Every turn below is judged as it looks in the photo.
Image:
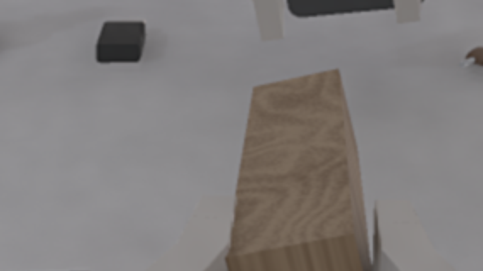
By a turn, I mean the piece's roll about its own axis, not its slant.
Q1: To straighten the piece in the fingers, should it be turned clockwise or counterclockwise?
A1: clockwise
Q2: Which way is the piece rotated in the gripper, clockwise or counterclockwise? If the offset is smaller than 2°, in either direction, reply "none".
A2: counterclockwise
